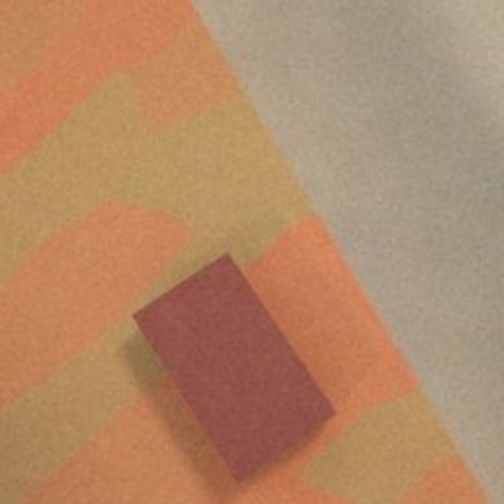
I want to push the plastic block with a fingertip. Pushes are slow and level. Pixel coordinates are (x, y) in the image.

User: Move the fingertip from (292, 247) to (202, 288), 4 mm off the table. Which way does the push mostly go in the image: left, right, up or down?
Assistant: left

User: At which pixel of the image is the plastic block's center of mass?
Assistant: (235, 365)

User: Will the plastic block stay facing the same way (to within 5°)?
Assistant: No.
